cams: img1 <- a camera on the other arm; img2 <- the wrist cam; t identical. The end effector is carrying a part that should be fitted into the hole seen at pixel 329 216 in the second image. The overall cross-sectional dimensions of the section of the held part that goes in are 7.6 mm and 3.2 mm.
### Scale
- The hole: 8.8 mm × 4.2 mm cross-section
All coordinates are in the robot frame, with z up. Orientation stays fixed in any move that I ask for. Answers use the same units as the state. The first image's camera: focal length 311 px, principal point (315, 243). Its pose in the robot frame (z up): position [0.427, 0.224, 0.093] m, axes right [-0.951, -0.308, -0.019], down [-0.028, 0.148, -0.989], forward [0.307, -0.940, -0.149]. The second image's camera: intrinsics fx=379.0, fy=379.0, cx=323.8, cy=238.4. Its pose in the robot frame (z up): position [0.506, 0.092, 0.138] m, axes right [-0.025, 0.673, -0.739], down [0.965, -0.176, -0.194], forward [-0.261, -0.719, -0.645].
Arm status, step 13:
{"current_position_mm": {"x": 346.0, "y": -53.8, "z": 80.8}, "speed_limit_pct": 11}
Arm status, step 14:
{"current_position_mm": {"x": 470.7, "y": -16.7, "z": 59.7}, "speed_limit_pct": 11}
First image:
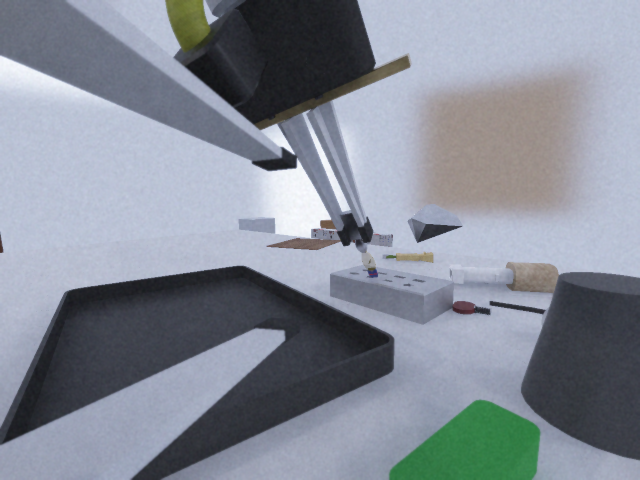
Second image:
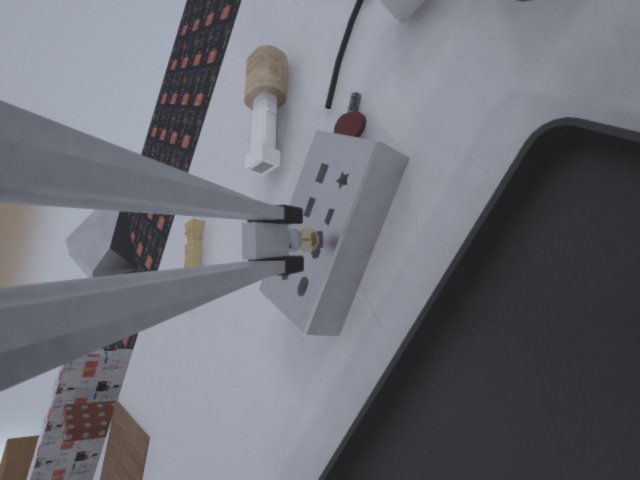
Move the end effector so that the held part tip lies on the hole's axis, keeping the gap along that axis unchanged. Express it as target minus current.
{"x": -11.2, "y": 2.8, "z": 0.0}
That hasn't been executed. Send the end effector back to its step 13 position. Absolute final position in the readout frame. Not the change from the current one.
{"x": 346.0, "y": -53.8, "z": 80.8}
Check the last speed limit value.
11%
